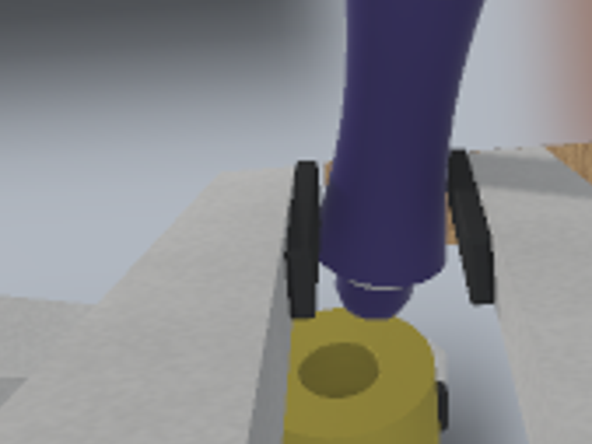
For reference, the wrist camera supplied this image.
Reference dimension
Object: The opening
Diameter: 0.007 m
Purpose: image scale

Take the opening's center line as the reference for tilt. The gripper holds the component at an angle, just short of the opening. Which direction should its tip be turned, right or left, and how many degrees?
Right, 11 degrees
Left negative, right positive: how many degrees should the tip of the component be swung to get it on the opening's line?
11°
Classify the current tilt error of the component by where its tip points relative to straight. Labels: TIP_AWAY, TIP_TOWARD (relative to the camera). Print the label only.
TIP_TOWARD
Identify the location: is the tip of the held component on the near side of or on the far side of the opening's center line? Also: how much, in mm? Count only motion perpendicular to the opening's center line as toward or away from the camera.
Far side, 2.1 mm
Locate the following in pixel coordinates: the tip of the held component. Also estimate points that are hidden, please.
(371, 303)
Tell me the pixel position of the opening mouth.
(339, 369)
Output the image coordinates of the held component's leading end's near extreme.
(373, 320)
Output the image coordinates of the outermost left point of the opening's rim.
(299, 373)
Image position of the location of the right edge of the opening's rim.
(380, 364)
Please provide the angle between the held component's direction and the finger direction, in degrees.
77°
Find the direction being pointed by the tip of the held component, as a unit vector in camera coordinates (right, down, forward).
[-0.12, 0.91, 0.39]
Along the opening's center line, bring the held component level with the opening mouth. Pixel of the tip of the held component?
(375, 348)
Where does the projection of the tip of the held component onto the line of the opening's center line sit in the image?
(335, 322)
